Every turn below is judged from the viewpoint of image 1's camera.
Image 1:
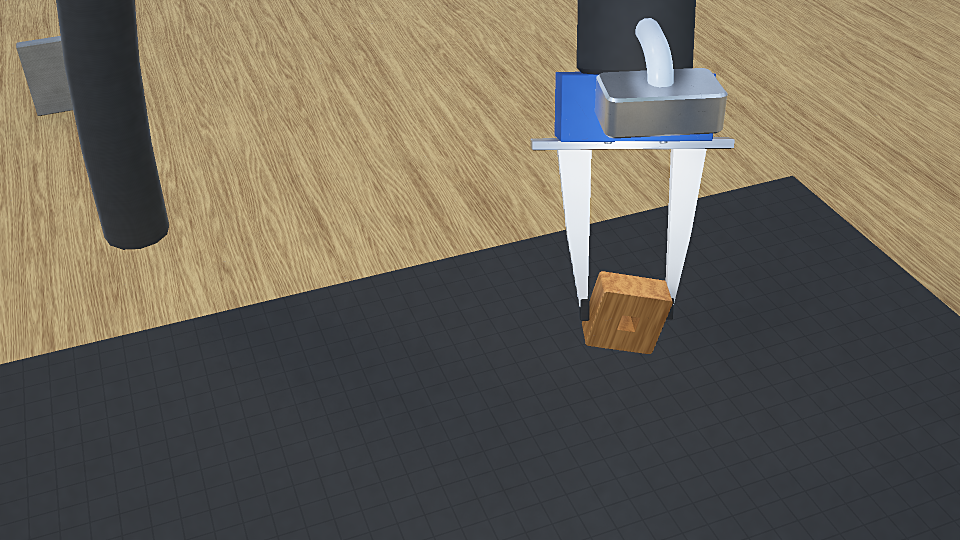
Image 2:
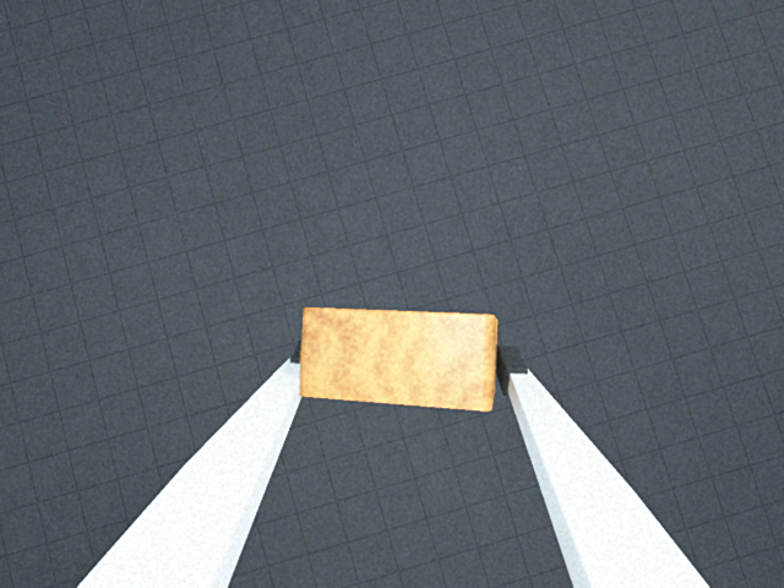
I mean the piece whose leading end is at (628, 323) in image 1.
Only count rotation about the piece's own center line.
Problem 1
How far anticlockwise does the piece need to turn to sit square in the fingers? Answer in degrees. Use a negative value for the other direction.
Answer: 11.3
